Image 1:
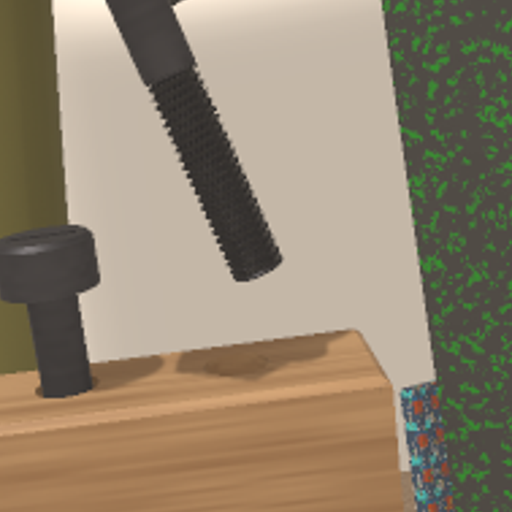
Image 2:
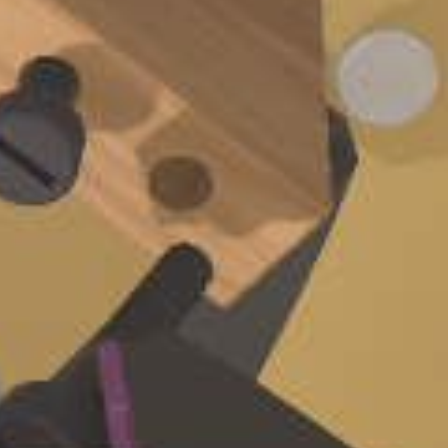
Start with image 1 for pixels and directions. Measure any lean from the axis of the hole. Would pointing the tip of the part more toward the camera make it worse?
No
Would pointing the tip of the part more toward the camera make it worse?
No
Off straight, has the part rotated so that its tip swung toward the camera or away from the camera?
Away from the camera
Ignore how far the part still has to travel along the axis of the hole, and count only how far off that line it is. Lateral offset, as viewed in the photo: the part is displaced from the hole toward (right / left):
Right
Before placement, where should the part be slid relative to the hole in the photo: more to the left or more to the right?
It should be slid more to the left.
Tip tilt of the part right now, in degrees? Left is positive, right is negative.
-17°
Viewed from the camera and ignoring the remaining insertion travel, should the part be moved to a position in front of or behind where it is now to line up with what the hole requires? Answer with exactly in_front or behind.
behind
